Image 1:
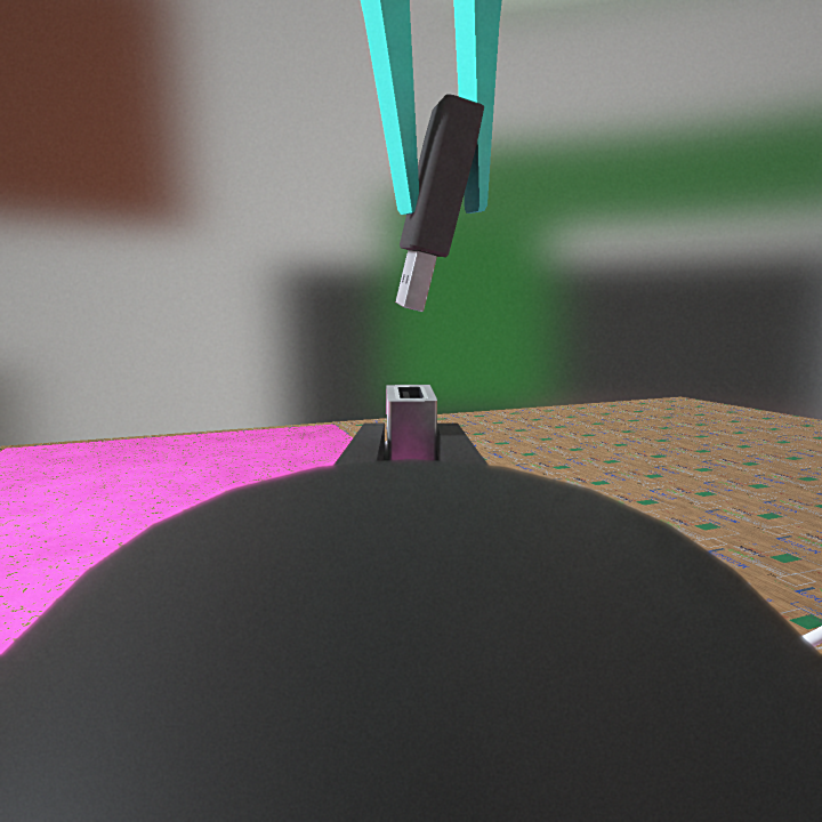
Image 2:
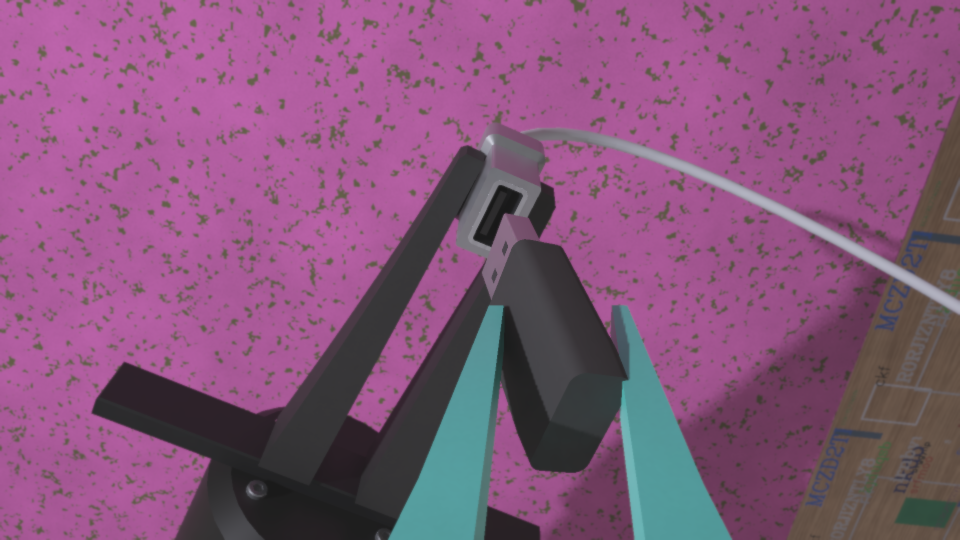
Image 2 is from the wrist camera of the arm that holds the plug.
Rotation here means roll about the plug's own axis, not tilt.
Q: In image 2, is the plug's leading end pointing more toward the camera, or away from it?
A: Away
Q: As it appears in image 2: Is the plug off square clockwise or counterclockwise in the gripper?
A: Clockwise
